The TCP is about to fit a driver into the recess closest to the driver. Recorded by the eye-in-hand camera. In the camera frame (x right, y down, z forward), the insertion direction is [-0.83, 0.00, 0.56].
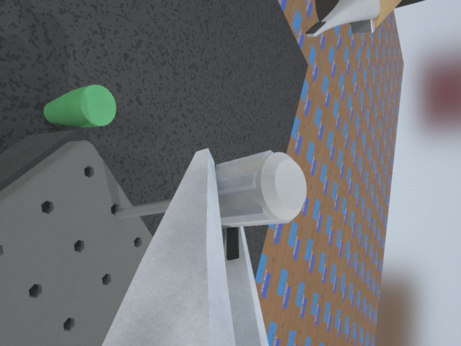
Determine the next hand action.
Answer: Tilt the driver's back end 7° toward the bottom of the picture and 14° away from the viewer, pivoting on its tip. Shift the driver 2 mm toward the top of the picture and 2 mm toward the viewer. Then push it straight in.
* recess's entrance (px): (115, 209)
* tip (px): (119, 214)
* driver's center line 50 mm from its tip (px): (167, 205)
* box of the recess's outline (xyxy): [111, 203, 120, 214]
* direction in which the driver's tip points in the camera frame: [-0.68, 0.16, 0.72]
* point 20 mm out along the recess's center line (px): (139, 211)
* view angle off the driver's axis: 26°
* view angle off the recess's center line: 38°
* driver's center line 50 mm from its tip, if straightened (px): (186, 221)
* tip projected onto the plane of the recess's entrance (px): (118, 213)
